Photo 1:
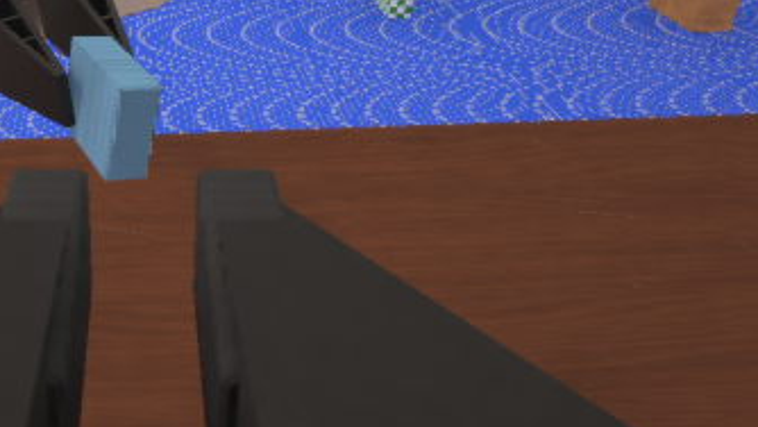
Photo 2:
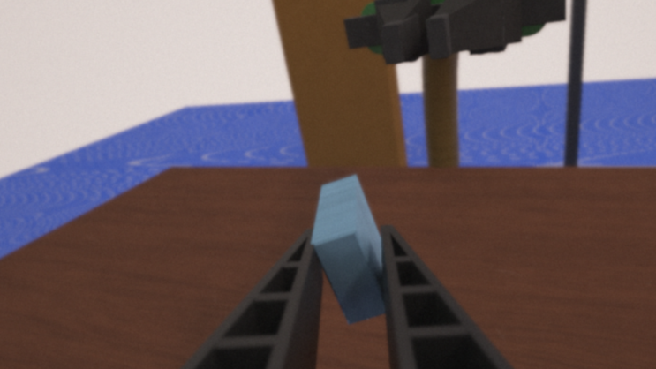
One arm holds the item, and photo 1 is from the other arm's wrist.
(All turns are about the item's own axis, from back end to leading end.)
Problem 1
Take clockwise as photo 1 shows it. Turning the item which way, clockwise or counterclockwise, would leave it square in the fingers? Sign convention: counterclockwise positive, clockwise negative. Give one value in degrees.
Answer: +17
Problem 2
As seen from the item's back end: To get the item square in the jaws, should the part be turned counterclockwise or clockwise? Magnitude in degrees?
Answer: Clockwise, 17°
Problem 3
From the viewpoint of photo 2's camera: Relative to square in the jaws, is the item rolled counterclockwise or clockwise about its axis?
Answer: Counterclockwise
